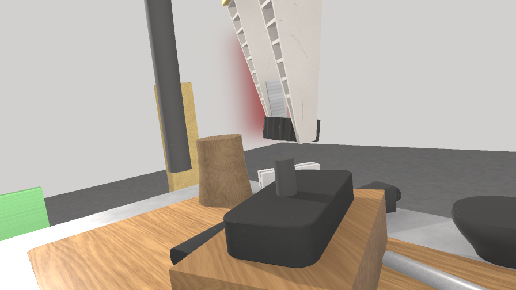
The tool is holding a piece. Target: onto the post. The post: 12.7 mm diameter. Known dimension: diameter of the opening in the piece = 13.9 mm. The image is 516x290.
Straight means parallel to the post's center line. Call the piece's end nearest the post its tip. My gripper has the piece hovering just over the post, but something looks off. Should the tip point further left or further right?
Further right.
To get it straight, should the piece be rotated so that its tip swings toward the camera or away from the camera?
Away from the camera
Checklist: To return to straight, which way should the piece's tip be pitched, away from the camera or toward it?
The tip should be pitched 3° away from the camera.
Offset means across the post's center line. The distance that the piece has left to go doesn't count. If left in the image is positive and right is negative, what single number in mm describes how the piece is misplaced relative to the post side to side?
-5.3 mm
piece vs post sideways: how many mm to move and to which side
5.3 mm, left
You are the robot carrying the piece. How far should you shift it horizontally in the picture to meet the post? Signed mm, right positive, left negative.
-5.3 mm
